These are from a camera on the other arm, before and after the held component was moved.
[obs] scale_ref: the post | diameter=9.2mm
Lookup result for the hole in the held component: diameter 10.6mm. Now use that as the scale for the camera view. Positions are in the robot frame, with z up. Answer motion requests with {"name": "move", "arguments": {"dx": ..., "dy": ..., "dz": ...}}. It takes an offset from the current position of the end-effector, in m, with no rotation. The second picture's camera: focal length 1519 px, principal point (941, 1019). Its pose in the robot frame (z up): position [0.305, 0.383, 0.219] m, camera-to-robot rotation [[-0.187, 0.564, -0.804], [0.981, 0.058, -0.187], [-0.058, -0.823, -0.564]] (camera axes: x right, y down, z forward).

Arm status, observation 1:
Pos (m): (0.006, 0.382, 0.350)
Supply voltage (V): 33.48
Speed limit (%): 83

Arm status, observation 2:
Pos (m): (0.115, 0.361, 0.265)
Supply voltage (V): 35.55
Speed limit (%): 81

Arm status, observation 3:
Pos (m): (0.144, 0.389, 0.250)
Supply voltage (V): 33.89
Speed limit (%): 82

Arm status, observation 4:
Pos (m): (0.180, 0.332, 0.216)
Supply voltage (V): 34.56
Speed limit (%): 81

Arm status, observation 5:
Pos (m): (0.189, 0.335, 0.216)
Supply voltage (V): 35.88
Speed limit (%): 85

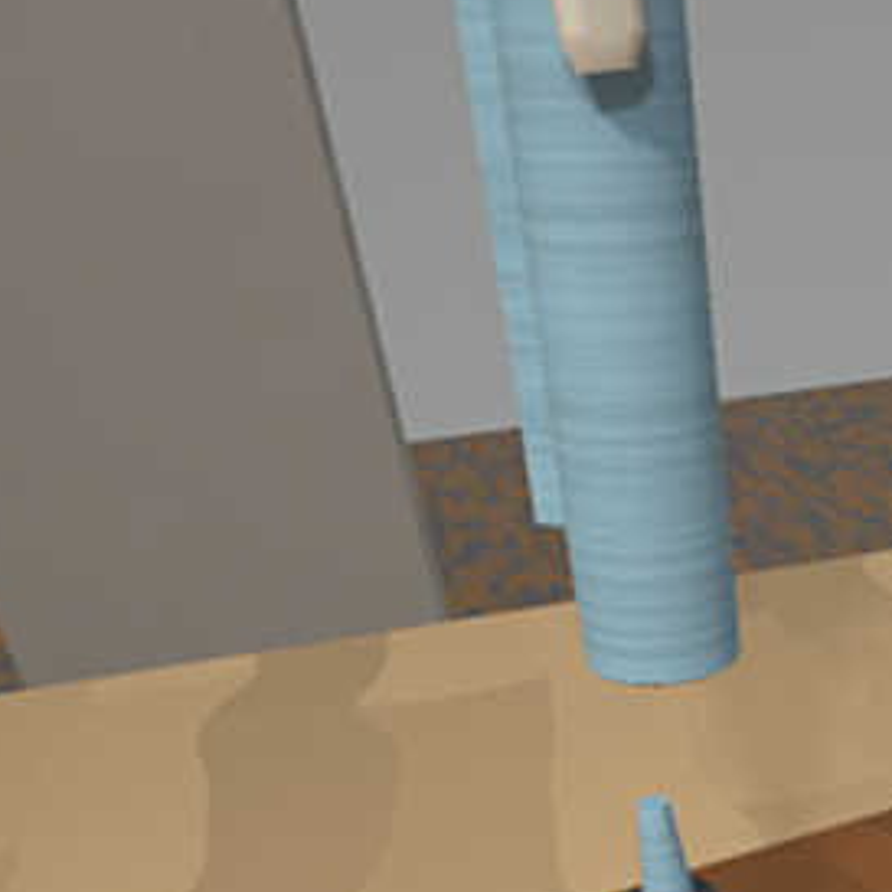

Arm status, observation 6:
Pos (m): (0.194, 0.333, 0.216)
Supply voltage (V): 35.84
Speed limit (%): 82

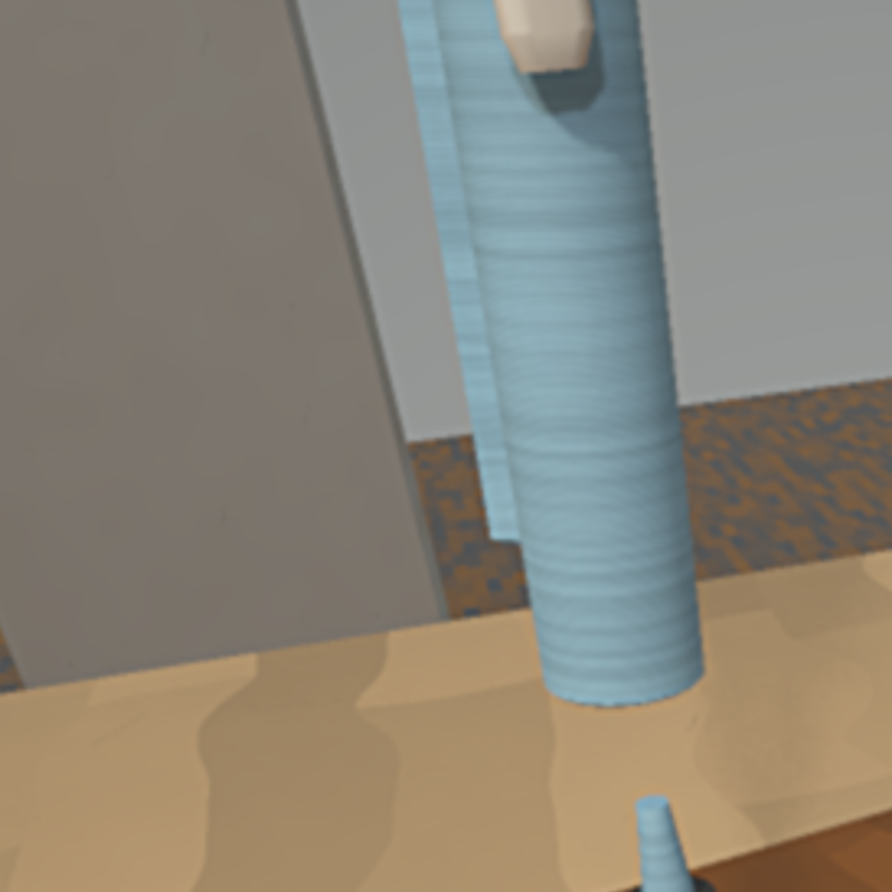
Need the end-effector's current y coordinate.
0.333 m
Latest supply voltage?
35.84 V
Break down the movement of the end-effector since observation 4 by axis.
(0.014, 0.001, 0.000)
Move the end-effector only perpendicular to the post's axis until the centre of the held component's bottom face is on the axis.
{"name": "move", "arguments": {"dx": 0.003, "dy": 0.002, "dz": 0.000}}
